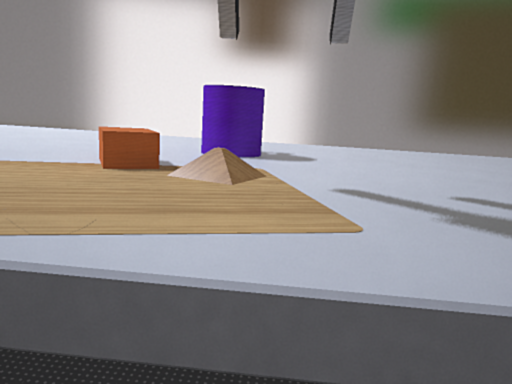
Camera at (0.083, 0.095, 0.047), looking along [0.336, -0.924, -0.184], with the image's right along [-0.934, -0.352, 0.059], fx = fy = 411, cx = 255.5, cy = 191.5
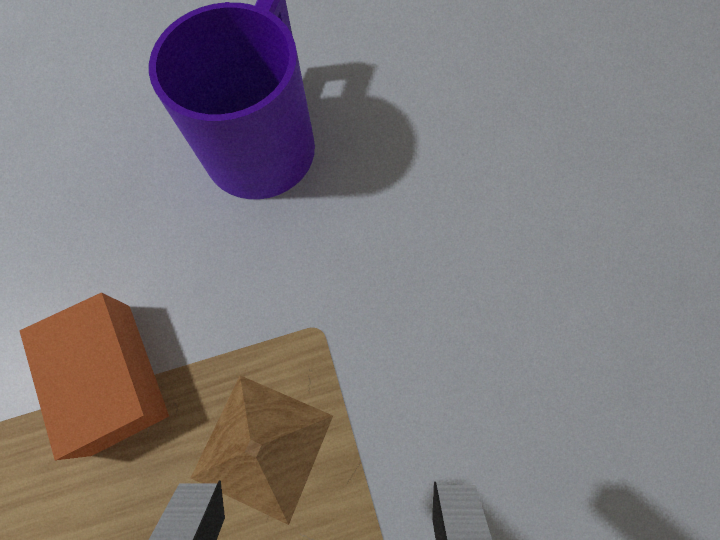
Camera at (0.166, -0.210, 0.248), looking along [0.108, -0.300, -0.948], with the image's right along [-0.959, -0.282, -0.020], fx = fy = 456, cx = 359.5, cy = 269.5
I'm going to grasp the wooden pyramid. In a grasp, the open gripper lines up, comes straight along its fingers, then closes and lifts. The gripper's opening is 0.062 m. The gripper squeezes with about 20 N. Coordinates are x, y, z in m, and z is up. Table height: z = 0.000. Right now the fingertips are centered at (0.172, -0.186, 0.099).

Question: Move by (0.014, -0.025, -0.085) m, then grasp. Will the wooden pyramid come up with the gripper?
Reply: No

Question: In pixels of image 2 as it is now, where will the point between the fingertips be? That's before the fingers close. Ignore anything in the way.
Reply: (331, 410)

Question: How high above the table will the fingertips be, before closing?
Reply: 0.014 m
